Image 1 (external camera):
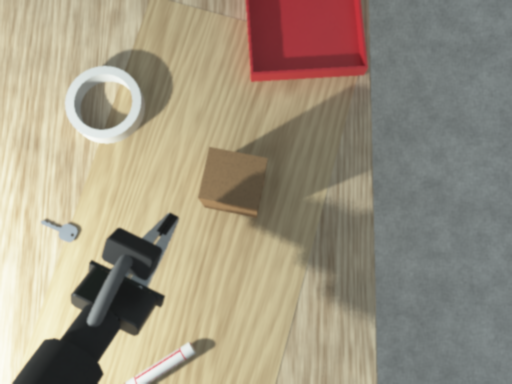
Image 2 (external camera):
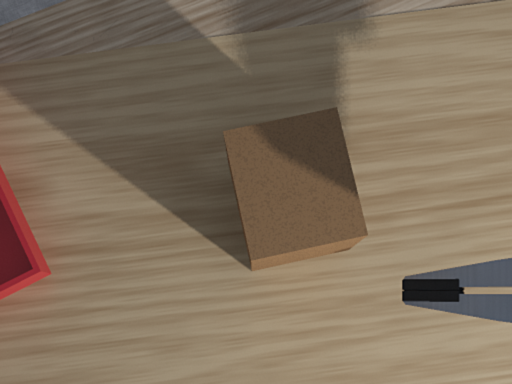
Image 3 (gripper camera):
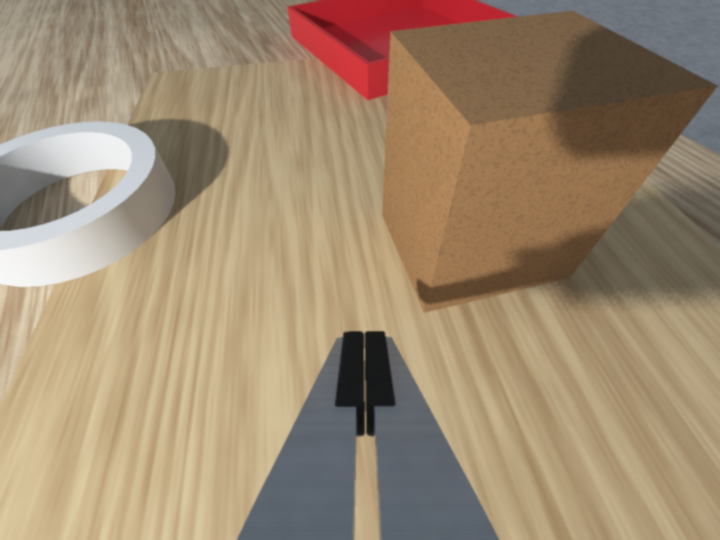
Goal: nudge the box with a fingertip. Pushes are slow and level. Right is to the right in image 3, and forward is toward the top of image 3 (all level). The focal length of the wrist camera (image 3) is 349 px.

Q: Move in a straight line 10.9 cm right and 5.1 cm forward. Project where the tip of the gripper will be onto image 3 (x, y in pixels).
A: (645, 220)

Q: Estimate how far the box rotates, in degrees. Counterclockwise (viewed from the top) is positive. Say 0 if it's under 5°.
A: 0

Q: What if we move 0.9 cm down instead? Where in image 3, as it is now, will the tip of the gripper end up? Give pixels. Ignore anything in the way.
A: (364, 356)

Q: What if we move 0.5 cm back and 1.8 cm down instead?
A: (364, 381)

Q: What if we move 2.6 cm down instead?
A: (364, 375)
